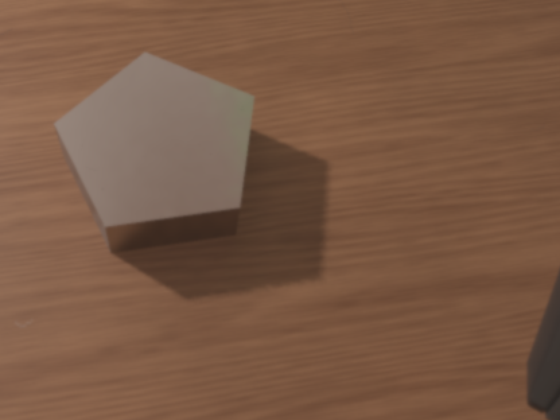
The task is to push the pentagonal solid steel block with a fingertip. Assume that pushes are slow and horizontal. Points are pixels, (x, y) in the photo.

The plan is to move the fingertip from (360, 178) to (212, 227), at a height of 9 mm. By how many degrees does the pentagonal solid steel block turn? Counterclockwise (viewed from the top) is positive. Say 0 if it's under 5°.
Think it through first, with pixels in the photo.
In the photo, it goes mostly left.
The center of mass is at (160, 153).
The push's line passes below the center of mass.
Pushing left, below the center of mass, turns it clockwise.
Answer: -19
